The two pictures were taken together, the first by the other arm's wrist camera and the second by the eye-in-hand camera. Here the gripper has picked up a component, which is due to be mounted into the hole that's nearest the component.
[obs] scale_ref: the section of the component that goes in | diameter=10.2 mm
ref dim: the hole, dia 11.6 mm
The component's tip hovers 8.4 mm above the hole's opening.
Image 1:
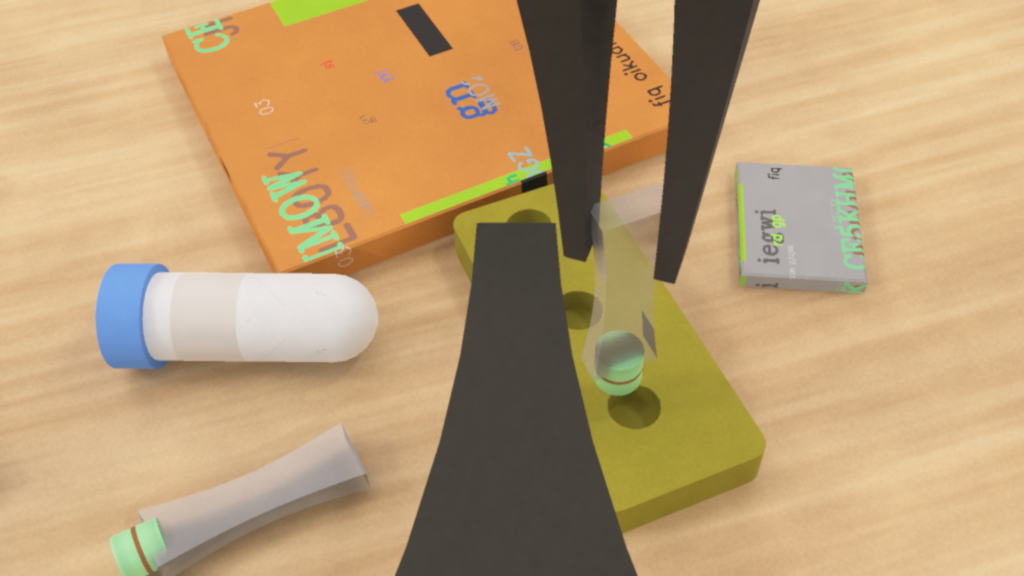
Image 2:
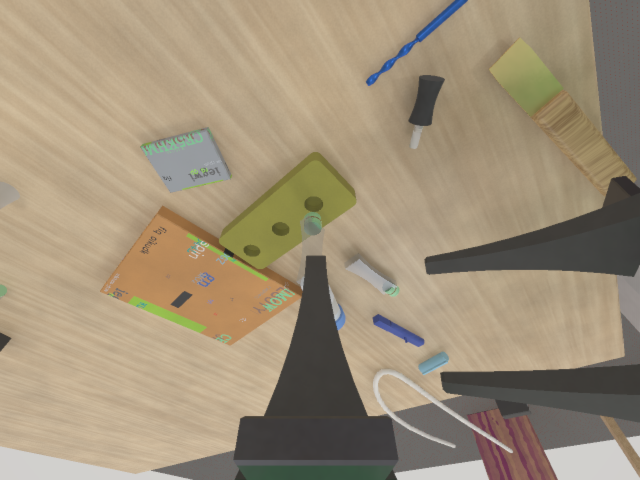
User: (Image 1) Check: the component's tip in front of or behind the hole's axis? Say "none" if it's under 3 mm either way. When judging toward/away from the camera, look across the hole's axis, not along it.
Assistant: none
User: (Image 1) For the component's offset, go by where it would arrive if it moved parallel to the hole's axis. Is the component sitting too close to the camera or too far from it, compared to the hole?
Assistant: Too far
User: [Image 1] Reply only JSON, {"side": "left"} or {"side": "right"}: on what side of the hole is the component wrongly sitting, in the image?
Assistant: {"side": "left"}
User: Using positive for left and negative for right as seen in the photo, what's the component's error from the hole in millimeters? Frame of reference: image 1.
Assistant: +4.2 mm
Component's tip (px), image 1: [617, 376]
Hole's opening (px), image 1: [634, 406]
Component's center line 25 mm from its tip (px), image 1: [623, 303]
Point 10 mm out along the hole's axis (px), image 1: [637, 380]
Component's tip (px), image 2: [312, 218]
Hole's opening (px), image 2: [313, 204]
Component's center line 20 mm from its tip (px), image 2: [312, 240]
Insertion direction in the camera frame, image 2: [0.00, -0.66, 0.75]
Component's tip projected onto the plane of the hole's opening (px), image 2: [312, 210]
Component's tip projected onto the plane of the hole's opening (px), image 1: [615, 398]
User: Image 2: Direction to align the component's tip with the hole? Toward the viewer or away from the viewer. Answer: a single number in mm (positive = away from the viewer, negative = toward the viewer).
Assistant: -4.4
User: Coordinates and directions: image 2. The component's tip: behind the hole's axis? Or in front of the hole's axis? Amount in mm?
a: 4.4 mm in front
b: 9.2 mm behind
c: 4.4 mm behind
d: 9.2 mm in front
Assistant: c
